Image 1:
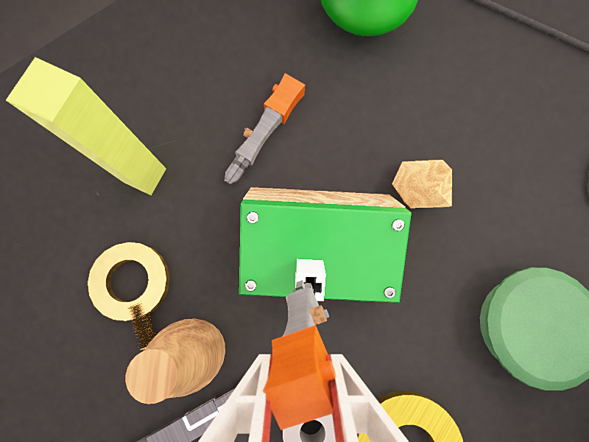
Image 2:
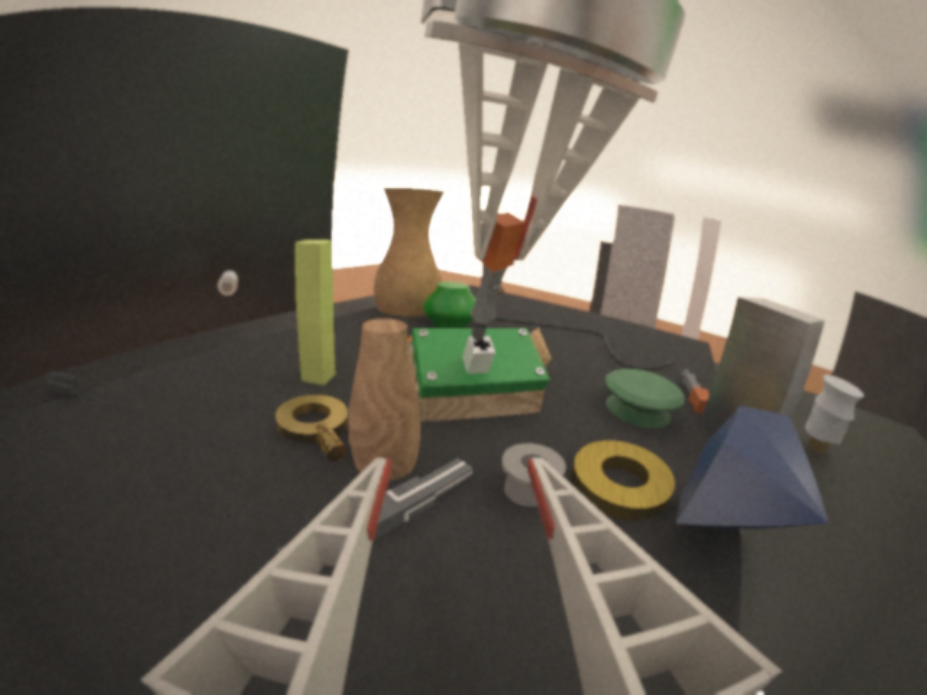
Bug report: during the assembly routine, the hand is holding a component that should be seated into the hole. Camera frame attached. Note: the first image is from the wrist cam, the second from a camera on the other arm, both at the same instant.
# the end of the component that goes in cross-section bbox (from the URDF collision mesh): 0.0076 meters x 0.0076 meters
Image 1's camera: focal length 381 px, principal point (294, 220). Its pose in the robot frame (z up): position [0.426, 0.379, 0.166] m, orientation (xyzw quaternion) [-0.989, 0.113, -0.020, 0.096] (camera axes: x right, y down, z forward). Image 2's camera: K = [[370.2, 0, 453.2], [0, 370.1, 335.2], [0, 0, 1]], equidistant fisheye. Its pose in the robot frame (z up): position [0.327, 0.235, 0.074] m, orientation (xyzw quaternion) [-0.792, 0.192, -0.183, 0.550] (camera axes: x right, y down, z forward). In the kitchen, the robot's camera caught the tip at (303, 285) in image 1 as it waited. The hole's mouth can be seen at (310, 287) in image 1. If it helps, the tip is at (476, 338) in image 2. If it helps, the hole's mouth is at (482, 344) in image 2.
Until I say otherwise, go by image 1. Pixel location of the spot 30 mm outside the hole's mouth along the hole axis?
(313, 325)

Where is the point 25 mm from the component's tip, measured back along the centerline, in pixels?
(302, 314)

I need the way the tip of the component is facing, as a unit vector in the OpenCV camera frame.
[0.04, -0.22, 0.98]

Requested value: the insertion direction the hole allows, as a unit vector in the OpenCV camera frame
[0.00, -0.25, 0.97]

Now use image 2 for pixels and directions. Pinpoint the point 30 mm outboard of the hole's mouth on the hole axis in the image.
(496, 300)

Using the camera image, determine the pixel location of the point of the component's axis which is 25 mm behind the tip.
(486, 300)

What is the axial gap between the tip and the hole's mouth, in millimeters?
2.5

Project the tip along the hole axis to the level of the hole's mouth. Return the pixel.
(475, 341)

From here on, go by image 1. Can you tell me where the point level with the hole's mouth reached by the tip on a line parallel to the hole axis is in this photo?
(303, 283)

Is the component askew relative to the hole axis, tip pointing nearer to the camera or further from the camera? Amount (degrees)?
2° further

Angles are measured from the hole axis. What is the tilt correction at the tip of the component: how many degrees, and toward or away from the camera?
2° toward the camera

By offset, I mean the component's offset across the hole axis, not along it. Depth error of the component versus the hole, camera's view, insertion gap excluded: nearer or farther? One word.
nearer

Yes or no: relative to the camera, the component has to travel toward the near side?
No

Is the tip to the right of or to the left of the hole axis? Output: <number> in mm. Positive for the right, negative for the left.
-2.8

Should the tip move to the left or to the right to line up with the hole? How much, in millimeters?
2.8 mm right

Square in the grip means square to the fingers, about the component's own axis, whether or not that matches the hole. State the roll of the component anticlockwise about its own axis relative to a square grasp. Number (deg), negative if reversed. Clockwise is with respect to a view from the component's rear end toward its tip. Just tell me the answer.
22

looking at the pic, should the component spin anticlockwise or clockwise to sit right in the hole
clockwise

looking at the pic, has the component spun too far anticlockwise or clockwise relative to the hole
anticlockwise

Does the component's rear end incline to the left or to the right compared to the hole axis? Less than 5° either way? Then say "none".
none

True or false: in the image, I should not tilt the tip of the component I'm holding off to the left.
False

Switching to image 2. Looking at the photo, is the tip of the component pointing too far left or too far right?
It's pointing too far right.

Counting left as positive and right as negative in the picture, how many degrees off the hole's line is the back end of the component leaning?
3°
